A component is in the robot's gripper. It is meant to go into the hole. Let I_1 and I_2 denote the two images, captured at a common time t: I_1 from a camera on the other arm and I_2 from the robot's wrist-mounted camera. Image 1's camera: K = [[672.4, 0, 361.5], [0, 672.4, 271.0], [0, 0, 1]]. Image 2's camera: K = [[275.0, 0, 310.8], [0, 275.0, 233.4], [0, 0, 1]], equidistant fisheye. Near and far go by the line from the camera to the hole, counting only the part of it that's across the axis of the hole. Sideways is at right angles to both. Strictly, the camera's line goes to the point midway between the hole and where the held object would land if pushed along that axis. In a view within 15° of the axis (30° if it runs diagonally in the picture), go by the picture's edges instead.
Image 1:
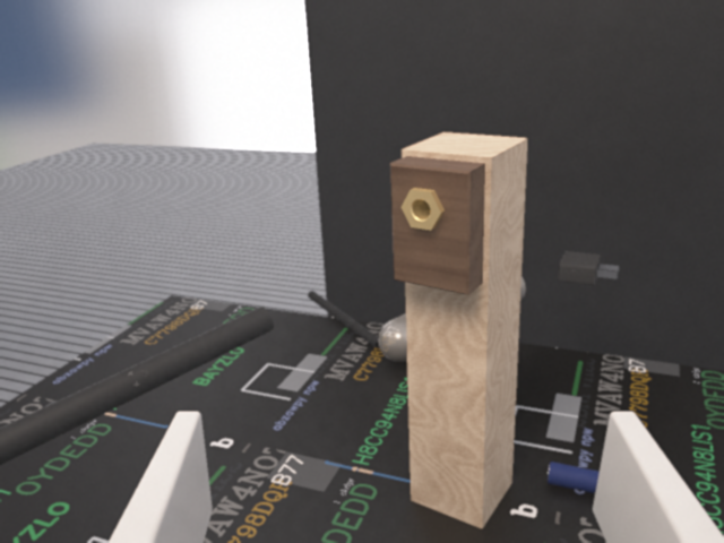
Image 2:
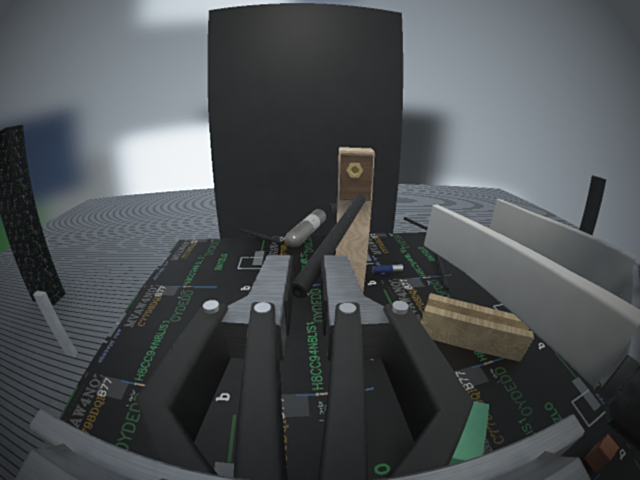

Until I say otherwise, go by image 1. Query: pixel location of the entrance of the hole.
[420, 210]
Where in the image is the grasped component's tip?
[265, 319]
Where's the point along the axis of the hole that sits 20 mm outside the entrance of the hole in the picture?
[392, 225]
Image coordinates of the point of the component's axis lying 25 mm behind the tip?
[181, 359]
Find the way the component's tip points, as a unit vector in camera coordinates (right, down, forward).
[0.74, -0.35, 0.58]
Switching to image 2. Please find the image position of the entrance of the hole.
[354, 170]
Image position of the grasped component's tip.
[360, 199]
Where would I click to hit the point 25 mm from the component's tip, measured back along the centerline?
[351, 212]
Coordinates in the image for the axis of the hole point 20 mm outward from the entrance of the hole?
[355, 174]
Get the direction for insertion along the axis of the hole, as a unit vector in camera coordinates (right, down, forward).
[0.13, -0.39, 0.91]
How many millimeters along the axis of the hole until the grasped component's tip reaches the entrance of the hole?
89.6 mm
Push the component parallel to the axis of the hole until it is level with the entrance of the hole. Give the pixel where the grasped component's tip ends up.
[356, 174]
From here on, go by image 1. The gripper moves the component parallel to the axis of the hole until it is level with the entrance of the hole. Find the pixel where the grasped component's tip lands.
[425, 222]
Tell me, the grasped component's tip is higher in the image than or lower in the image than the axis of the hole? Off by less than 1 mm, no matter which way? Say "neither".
Lower
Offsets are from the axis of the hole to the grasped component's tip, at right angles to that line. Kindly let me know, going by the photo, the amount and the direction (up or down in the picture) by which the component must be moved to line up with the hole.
Up, 4.9 mm
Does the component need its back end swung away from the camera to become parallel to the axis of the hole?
No
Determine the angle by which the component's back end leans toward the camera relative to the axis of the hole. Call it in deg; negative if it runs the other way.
-14
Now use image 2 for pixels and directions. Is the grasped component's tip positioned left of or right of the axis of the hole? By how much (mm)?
2.1 mm right
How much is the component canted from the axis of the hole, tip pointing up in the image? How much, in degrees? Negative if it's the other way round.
4
